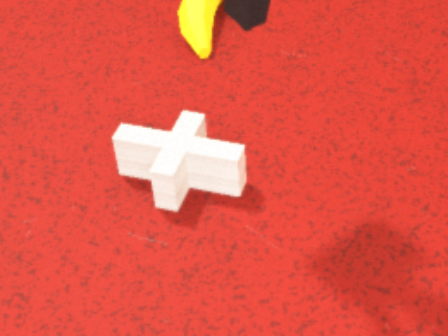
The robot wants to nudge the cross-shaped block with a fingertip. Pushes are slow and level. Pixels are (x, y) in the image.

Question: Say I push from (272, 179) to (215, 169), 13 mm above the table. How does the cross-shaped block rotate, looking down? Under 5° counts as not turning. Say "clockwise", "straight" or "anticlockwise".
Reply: straight
